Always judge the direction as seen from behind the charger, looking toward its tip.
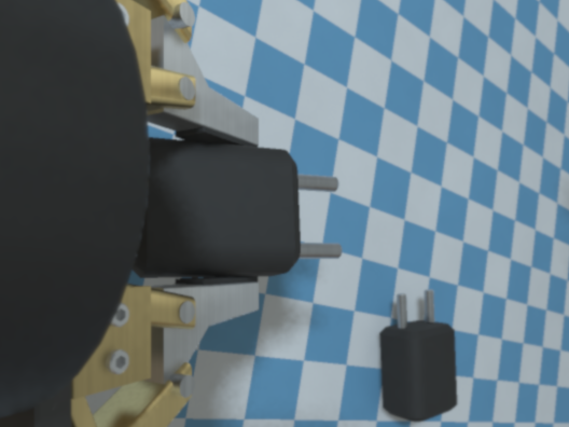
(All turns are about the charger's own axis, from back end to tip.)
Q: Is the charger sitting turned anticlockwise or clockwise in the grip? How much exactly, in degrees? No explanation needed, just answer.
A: 6 degrees anticlockwise
